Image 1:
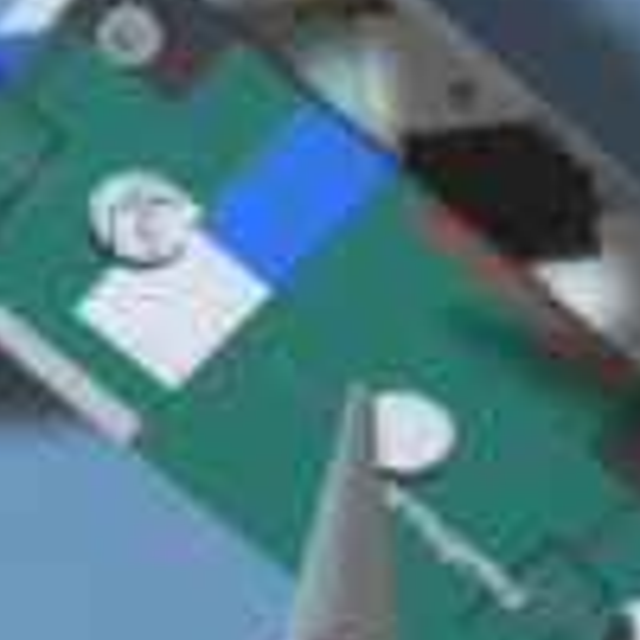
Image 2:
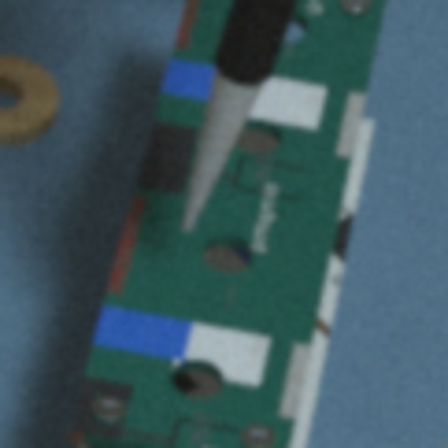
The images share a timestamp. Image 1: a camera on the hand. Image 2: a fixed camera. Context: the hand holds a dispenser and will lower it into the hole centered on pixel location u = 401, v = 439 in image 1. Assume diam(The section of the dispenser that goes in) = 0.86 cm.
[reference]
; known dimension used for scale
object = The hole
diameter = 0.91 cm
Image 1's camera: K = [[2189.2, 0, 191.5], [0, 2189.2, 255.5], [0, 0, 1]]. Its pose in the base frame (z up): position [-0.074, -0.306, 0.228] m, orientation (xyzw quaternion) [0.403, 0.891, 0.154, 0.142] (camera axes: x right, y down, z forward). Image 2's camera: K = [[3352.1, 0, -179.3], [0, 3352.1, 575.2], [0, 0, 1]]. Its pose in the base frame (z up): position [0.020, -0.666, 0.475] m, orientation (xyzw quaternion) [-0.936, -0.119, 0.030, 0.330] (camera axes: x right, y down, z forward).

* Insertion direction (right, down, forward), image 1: [0.13, -0.39, 0.91]
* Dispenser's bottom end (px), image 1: (363, 387)
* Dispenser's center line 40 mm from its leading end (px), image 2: (251, 41)
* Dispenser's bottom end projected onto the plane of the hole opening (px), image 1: (372, 316)
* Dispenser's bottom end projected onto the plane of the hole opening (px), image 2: (177, 284)
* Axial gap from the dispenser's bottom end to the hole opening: 13.8 mm
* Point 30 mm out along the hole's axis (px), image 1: (385, 623)
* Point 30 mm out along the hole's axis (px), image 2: (249, 127)

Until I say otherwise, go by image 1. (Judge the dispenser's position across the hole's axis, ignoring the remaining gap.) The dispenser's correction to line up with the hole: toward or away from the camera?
Away

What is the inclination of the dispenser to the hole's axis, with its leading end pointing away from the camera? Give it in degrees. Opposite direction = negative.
-11

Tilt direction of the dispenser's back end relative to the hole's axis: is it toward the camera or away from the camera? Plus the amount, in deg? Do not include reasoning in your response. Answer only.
Away, 11°
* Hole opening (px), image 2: (228, 253)

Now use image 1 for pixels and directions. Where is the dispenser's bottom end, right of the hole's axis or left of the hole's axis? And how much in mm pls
Left, 3.6 mm

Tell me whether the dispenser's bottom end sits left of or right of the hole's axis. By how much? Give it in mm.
Left, 3.6 mm
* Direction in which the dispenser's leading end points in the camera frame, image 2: [-0.19, 0.68, 0.71]
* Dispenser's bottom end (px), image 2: (186, 228)
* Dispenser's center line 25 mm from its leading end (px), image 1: (343, 598)
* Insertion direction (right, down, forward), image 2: [-0.02, 0.62, 0.78]

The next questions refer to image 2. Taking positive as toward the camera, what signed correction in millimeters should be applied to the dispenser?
-9.3 mm
